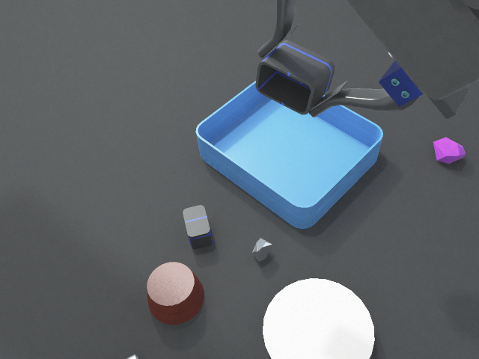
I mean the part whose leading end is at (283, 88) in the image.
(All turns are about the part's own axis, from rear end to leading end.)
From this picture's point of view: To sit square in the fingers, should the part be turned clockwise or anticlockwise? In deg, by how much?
Clockwise, 31°
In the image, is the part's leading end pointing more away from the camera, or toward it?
Toward
